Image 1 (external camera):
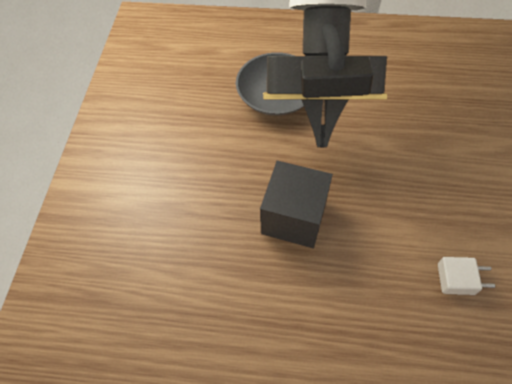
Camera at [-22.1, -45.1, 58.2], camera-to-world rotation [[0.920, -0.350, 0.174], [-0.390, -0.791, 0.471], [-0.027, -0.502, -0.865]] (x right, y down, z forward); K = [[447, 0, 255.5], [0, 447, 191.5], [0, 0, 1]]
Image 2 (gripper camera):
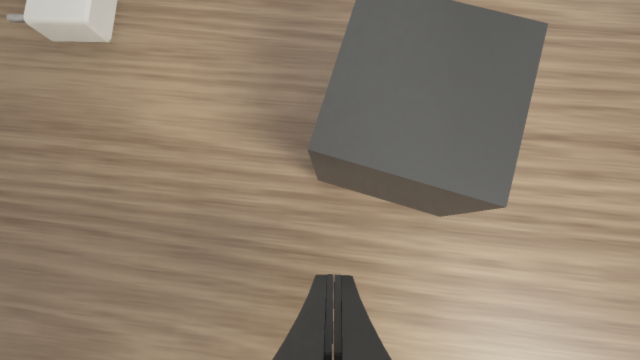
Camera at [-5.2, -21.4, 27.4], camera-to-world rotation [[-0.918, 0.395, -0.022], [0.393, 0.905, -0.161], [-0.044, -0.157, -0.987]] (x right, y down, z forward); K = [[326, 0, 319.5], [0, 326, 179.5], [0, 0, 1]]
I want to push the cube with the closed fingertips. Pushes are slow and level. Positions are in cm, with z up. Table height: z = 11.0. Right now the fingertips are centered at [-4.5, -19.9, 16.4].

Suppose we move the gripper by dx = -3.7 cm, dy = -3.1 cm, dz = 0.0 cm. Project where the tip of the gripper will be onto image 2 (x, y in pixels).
[396, 149]

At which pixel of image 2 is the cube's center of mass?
[408, 118]

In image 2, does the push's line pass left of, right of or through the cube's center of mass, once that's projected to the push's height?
Through it

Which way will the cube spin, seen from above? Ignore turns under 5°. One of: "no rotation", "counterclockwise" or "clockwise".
no rotation

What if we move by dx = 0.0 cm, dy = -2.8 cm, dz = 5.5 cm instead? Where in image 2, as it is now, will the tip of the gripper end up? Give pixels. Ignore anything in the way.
[268, 171]

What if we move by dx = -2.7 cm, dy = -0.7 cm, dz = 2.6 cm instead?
[421, 227]

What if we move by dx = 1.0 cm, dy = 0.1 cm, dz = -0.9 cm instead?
[307, 291]

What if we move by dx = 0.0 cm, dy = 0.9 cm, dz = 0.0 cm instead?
[344, 306]
